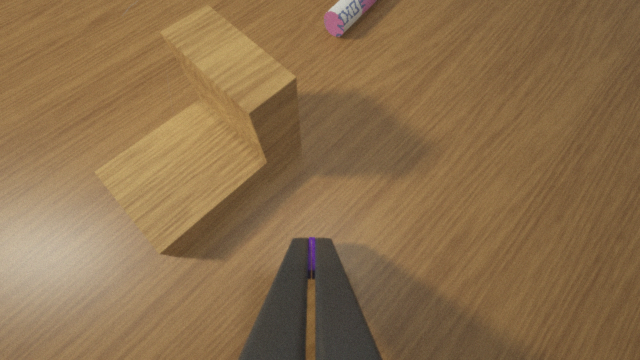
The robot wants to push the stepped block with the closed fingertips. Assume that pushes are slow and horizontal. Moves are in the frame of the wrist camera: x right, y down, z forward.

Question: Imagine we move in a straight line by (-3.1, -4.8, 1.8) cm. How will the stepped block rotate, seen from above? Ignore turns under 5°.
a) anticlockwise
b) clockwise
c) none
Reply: a

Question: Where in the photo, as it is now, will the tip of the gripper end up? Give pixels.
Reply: (252, 138)

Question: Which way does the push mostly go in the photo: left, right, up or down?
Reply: up

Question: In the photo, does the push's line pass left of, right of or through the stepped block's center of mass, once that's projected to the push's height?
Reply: Right of it

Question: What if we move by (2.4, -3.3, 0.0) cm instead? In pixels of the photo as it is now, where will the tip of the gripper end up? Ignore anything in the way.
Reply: (366, 166)
